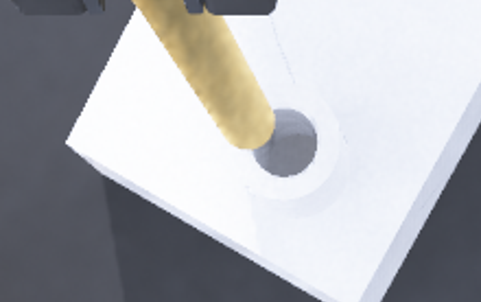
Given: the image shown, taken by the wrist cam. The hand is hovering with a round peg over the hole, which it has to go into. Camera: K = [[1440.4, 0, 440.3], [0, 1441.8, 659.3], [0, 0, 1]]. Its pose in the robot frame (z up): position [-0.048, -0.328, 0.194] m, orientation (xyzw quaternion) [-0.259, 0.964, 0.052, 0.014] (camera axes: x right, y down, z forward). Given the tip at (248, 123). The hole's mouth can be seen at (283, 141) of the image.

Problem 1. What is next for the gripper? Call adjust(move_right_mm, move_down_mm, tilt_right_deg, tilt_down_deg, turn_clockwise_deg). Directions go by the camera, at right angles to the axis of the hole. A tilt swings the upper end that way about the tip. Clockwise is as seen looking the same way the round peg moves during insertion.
adjust(2.9, 0.4, 0, 2, 0)
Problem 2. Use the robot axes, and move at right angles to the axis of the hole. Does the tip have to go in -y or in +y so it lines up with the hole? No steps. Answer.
-y
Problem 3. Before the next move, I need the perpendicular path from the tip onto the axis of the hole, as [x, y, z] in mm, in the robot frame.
[-2.7, -1.1, 0.0]
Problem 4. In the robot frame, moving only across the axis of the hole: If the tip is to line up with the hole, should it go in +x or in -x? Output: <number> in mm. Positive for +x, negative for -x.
-2.7
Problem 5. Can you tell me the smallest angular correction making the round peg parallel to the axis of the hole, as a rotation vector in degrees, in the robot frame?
[-2, -1, 0]
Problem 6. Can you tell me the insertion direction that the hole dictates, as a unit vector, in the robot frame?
[0.00, 0.00, -1.00]
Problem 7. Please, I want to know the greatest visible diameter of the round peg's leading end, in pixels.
48 px
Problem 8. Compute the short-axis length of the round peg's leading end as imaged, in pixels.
46 px
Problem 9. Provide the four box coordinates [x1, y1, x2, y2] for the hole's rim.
[250, 107, 316, 175]
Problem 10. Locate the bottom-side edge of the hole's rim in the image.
(283, 176)
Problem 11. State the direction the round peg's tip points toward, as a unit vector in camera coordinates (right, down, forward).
[0.06, -0.05, 1.00]
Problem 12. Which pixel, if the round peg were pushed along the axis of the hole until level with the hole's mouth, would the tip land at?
(258, 138)
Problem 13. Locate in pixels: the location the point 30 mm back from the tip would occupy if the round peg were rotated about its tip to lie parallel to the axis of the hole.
(185, 30)
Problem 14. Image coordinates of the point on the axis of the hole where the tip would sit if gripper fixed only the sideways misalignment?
(274, 126)
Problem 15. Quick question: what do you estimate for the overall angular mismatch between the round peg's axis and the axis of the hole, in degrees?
2.5 degrees
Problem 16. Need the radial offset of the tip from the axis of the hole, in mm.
2.9 mm
